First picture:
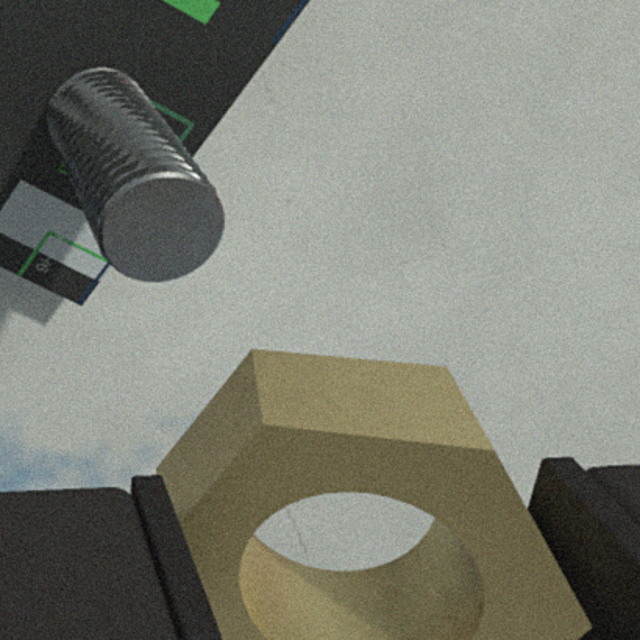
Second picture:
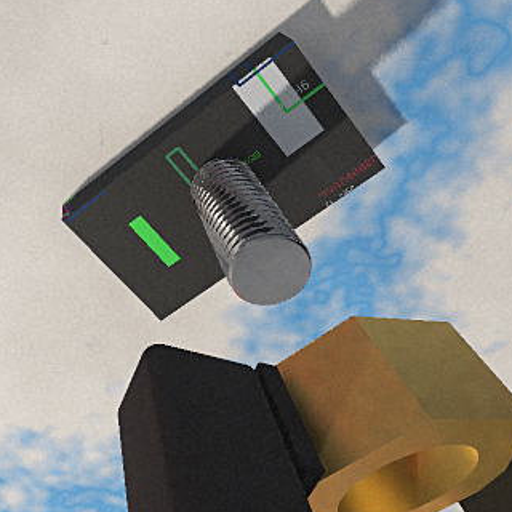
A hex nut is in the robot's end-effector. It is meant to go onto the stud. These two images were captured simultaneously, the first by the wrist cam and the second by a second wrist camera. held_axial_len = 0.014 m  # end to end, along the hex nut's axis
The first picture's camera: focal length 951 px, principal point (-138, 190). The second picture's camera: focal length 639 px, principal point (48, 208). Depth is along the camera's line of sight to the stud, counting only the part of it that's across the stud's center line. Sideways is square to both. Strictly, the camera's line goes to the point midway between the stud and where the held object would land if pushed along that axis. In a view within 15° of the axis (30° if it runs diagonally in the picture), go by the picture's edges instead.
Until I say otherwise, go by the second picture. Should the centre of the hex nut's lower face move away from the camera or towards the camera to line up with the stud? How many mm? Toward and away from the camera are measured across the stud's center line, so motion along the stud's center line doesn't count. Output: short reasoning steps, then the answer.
The second picture: leading end at (341, 384), stud at (270, 272)
The first picture: leading end at (332, 489), stud at (162, 230)
Let g be the gap along the axis, d the offset away from the second picture's camera, and s the offset to the right in the second picture
s ≈ 0.8 mm
In the second picture it looks 16.4 mm out along the axis: 0.58 g + 0.81 d = 16.4
In the first picture it looks 26.6 mm out along the axis: 0.53 g - 0.8 d + 0.3 s = 26.6
Solving: g = 38.6 mm, d = -7.4 mm
Answer: Away, 7.4 mm
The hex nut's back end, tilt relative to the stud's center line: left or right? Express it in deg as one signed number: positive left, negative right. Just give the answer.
-3
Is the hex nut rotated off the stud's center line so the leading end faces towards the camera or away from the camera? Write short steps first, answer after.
Leading end at (341, 384)
10 mm back along its center line: (387, 456)
If it were straight, that would be at (375, 444)
The difference has a component of 20.3 px away from the camera
At about 6.3 px/mm, that's 20.3 / 6.3 = 3.2 mm
Its back end leans asin(3.2 / 10) = 19° that way, so its leading end points towards the camera
Answer: Towards
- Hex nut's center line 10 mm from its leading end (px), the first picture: (349, 560)
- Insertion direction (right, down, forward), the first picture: [0.02, -0.43, 0.90]
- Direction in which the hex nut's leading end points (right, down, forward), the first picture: [0.31, -0.27, 0.91]
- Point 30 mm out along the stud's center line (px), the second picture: (331, 380)
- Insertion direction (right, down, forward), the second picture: [0.02, -0.43, 0.90]
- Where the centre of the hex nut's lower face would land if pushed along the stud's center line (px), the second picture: (258, 240)
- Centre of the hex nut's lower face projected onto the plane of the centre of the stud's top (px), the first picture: (200, 267)
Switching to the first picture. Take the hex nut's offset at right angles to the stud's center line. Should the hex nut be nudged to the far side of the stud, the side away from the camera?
No
